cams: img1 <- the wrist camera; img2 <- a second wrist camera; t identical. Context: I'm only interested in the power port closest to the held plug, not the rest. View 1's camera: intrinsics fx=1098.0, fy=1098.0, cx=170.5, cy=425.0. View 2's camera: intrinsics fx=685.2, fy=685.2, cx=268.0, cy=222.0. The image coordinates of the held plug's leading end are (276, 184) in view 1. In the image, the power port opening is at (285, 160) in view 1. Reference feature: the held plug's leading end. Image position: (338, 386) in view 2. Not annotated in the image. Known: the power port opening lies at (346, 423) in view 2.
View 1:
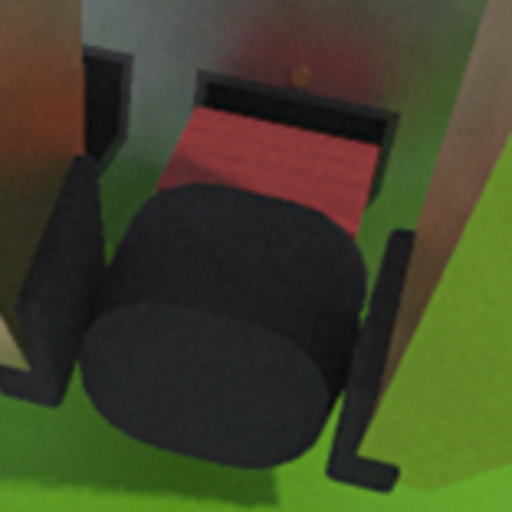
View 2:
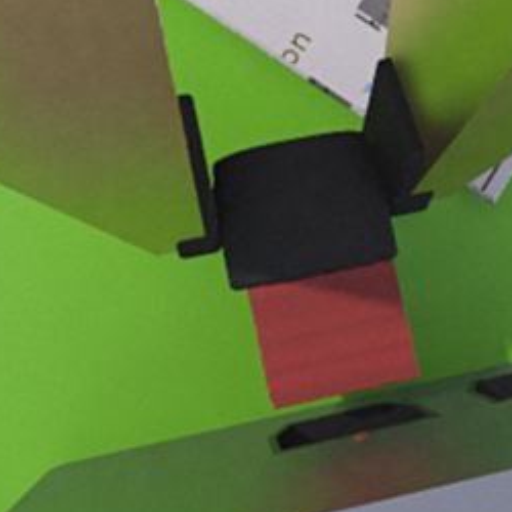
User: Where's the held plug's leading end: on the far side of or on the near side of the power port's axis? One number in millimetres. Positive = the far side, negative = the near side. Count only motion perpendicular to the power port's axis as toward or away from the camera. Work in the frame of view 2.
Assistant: 0

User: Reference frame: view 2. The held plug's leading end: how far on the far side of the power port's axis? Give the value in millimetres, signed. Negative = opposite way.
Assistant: 0

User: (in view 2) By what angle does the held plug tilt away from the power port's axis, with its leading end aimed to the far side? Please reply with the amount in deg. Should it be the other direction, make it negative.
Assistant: 0

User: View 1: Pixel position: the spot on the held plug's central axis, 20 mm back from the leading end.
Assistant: (236, 294)

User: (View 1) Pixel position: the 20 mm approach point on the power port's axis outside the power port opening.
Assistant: (247, 263)

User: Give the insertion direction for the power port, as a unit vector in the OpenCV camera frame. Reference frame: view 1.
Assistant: [0.26, -0.68, 0.69]

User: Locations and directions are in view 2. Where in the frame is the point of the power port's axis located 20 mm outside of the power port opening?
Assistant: (316, 282)

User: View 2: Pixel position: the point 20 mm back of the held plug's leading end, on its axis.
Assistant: (308, 247)

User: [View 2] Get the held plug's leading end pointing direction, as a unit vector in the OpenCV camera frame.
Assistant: [0.20, 0.98, -0.09]

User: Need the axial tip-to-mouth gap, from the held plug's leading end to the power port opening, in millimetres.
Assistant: 5

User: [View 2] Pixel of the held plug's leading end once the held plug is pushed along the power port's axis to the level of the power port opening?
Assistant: (346, 423)

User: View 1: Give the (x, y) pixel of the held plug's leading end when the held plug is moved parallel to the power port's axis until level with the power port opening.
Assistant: (285, 160)
